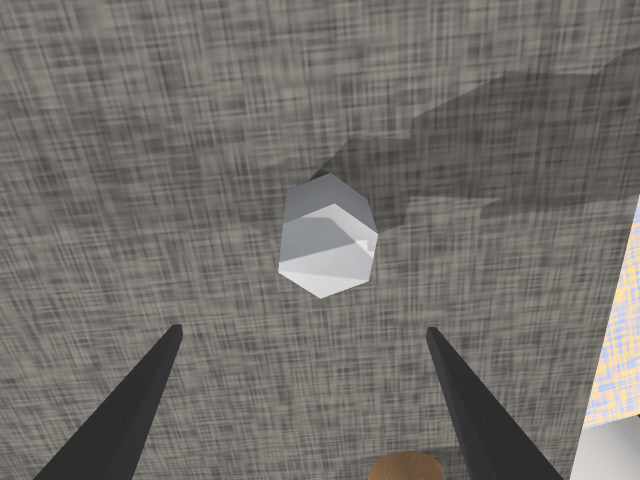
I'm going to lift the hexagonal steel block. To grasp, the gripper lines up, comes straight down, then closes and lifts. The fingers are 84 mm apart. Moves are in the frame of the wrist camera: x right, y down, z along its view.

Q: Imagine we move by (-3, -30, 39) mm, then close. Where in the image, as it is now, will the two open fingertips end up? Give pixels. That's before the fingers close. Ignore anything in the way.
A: (203, 242) and (398, 245)

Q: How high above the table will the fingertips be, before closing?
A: 21 mm

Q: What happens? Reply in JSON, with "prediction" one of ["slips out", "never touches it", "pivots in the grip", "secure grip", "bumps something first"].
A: {"prediction": "secure grip"}

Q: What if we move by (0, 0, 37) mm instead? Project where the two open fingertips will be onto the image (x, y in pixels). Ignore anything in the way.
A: (209, 311) and (406, 314)

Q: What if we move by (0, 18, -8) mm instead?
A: (174, 390) and (432, 392)

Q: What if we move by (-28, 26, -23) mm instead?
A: (59, 436) and (350, 437)

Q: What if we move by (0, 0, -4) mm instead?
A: (178, 331) and (429, 334)

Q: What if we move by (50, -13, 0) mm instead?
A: (327, 292) and (570, 295)

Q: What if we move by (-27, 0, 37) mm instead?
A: (147, 311) and (343, 313)

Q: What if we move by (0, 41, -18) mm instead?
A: (163, 476) and (440, 476)

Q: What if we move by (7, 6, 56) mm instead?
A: (235, 317) and (413, 319)
